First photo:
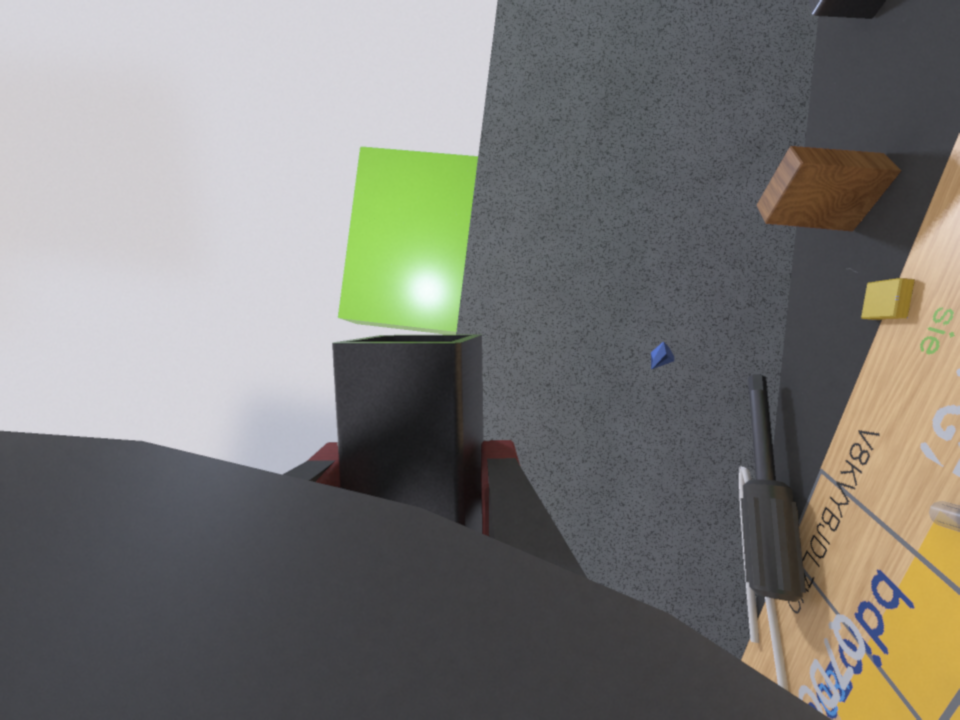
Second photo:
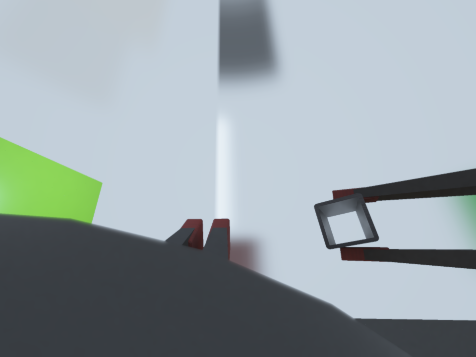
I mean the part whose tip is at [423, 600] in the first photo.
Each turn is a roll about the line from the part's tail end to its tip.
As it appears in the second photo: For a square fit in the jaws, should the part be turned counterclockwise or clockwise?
Clockwise

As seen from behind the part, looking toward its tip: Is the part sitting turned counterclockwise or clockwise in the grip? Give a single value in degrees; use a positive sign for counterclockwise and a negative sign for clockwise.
-10

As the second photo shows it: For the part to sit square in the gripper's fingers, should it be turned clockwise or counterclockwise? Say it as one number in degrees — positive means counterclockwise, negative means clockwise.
-10

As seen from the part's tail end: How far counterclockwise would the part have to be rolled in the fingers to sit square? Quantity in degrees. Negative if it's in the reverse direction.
+10
